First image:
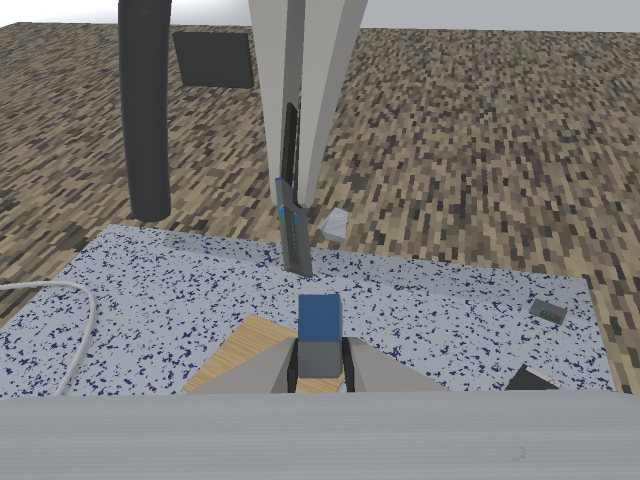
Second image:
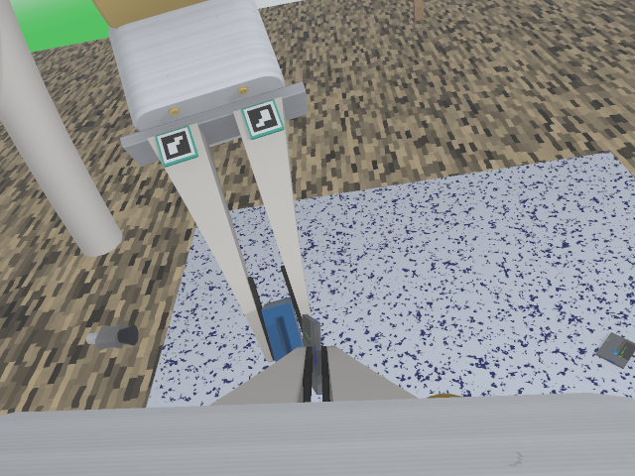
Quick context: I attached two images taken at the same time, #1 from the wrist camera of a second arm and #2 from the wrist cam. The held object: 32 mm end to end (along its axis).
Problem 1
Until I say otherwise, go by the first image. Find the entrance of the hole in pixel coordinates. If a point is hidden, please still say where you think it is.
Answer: (322, 300)
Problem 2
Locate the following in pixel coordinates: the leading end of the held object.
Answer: (299, 274)
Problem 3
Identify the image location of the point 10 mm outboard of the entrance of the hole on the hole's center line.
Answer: (322, 271)
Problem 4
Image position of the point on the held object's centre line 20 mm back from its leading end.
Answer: (293, 219)
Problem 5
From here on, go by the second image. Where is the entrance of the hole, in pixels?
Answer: (286, 346)
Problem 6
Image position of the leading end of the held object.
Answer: (305, 344)
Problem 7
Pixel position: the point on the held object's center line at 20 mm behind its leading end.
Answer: (313, 352)
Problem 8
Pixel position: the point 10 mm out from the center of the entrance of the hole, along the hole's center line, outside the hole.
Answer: (286, 351)
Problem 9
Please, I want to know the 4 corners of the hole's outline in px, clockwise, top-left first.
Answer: (275, 318), (282, 317), (297, 373), (291, 375)
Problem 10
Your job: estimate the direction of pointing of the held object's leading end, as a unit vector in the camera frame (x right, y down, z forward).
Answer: [-0.18, 0.06, 0.98]
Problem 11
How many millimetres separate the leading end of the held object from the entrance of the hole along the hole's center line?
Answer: 9.1 mm
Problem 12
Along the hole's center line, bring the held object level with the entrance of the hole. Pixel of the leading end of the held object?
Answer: (304, 339)
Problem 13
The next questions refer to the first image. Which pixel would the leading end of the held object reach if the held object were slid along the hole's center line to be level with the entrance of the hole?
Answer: (299, 300)
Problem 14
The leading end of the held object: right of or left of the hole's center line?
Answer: Left
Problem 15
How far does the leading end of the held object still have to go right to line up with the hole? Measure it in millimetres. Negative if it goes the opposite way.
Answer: 8.0
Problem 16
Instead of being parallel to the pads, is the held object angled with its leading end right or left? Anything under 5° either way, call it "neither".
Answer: Right
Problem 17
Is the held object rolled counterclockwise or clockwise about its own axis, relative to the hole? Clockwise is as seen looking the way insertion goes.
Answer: Clockwise
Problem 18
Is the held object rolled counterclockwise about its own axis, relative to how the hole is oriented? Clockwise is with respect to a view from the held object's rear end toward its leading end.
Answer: No
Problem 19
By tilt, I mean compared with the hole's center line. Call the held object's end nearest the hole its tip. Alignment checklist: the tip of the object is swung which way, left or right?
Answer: right
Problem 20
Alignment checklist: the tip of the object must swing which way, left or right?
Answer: left
